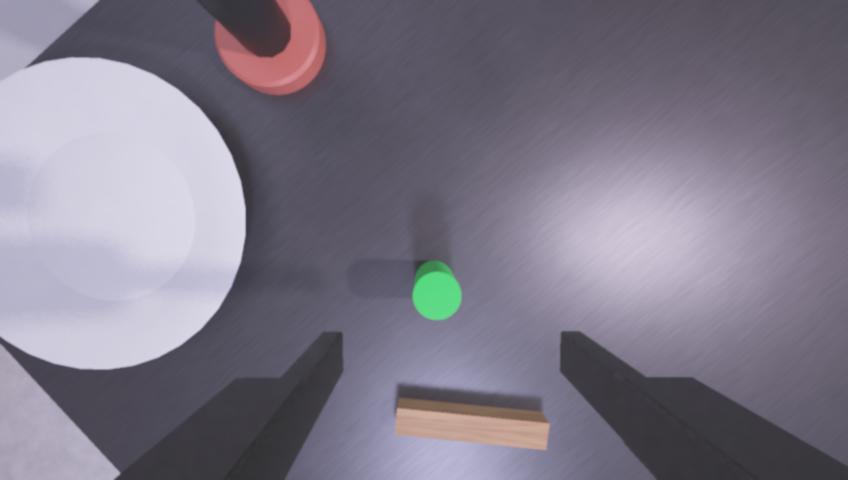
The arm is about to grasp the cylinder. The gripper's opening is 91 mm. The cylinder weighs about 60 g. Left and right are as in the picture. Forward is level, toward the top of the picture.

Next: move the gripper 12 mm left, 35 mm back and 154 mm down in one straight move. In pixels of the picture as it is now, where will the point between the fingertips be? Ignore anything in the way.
(423, 321)

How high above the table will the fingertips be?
14 mm

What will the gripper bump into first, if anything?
Nothing
